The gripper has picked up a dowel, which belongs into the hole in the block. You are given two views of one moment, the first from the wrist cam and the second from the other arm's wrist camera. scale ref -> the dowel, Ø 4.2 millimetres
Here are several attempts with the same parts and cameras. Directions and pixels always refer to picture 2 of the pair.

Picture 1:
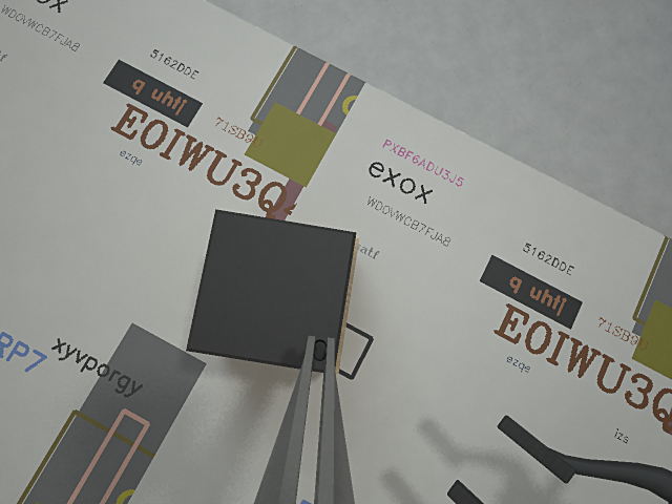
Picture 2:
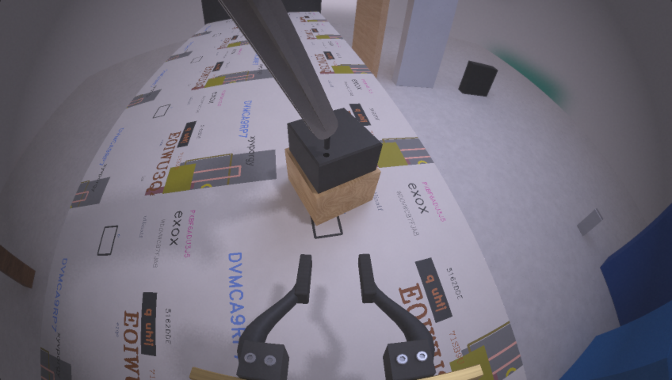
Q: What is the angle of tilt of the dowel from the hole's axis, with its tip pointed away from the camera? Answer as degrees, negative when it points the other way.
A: 0.0

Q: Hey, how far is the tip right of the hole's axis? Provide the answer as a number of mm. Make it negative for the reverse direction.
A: 0.0

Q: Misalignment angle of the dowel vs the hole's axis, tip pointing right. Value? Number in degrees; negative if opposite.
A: 0.0

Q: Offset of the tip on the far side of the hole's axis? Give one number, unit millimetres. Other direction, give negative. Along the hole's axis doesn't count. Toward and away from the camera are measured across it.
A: 0.0

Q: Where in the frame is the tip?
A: [326, 148]

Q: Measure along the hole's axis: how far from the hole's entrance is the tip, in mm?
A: 6.8 mm

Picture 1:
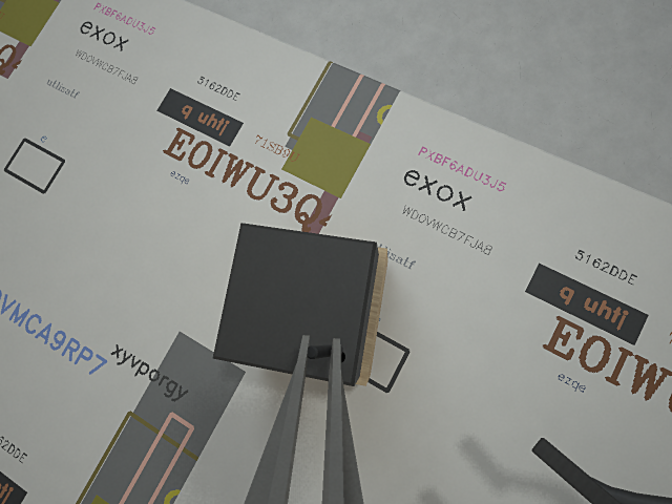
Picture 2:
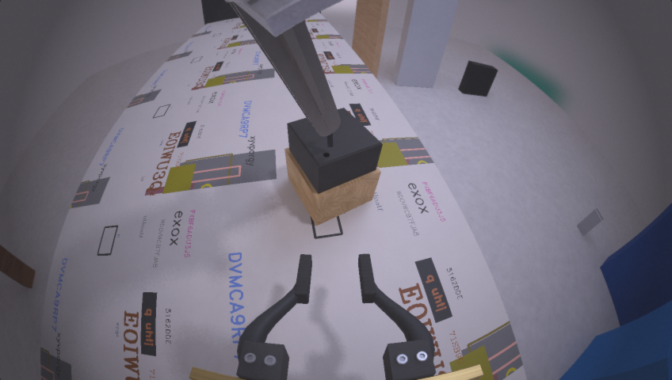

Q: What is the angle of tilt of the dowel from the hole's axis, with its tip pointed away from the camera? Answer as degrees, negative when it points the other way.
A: -8.8

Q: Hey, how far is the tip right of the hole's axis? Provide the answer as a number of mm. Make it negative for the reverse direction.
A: 2.6

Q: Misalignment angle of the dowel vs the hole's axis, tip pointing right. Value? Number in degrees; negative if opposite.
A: 5.4

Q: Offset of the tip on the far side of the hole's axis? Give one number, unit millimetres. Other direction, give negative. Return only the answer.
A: 1.7

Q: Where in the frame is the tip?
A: [330, 146]

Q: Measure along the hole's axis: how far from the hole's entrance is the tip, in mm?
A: 7.2 mm

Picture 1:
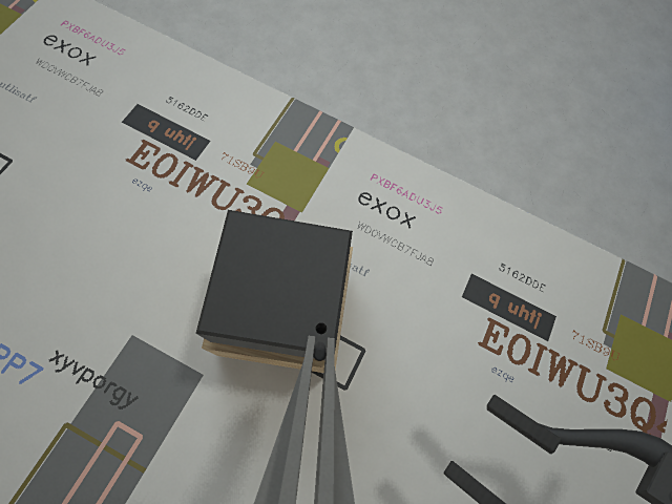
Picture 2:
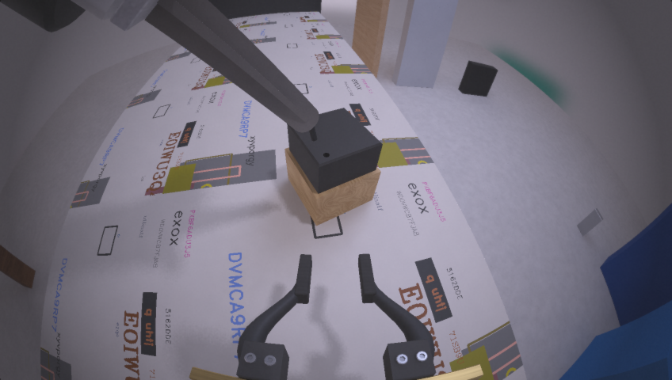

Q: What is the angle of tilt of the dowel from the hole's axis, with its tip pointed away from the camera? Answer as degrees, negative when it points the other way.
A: 4.4

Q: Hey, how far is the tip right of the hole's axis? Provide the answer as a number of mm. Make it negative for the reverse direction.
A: -8.7

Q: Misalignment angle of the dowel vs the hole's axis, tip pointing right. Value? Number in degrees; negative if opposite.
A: 10.0

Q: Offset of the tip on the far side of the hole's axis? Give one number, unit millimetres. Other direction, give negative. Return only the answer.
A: -5.1

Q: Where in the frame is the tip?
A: [314, 139]

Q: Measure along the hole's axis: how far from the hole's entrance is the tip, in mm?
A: 18.9 mm
